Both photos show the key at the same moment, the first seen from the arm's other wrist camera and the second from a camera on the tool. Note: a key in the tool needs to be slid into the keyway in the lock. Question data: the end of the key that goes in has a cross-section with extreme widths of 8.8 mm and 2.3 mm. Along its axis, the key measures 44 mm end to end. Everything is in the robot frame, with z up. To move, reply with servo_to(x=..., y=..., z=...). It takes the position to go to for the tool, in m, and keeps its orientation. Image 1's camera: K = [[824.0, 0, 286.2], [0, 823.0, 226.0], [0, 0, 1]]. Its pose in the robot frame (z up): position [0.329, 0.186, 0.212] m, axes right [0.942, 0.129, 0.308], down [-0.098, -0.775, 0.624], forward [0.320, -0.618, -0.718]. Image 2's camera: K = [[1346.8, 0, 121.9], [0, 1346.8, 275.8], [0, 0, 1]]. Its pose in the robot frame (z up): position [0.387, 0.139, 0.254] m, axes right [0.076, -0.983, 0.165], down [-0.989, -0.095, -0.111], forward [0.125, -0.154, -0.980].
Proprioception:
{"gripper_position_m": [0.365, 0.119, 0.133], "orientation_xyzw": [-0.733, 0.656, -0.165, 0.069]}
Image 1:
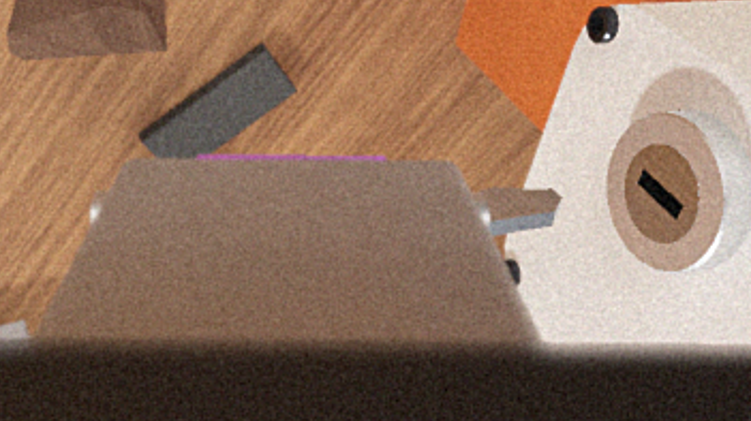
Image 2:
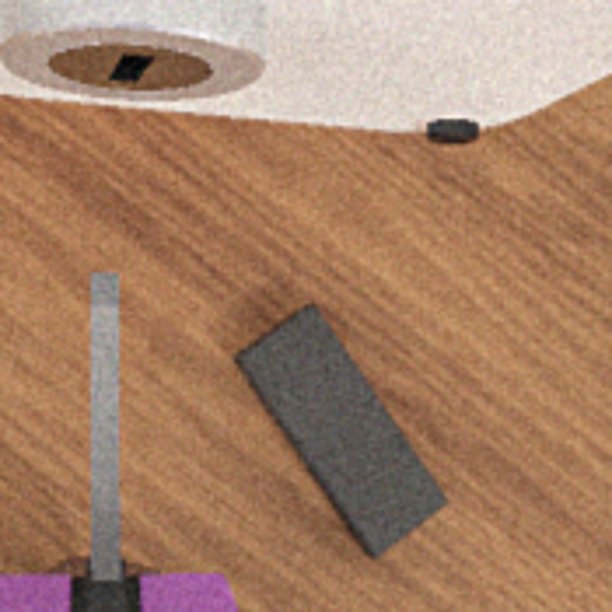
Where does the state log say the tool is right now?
[0.365, 0.119, 0.133]
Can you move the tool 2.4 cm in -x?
servo_to(x=0.341, y=0.119, z=0.133)
